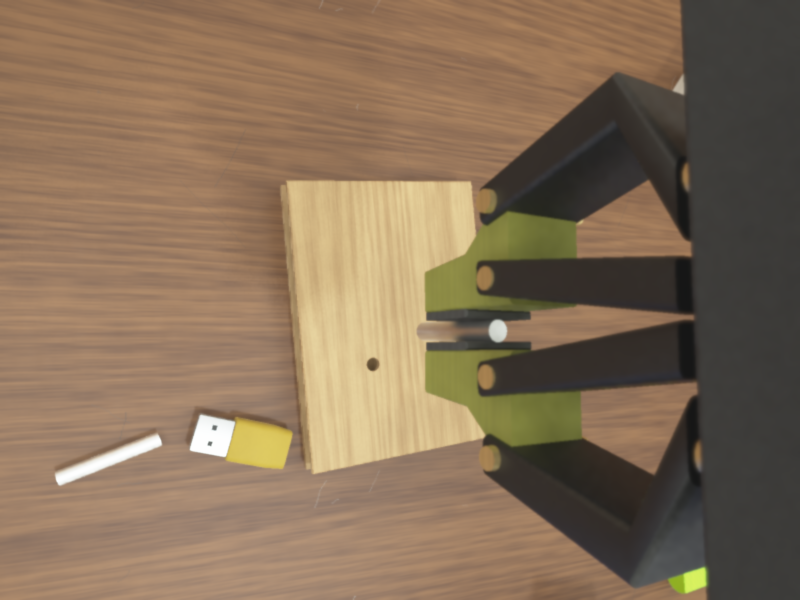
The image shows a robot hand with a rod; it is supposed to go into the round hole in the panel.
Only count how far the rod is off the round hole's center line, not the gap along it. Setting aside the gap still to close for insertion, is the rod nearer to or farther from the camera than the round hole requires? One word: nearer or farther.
nearer
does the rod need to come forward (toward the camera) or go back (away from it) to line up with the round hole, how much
back, 14.5 mm
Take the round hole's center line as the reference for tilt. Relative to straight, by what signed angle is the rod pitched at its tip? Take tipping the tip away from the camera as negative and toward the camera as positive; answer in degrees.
+4°
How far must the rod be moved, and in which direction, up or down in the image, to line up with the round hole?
11.2 mm down
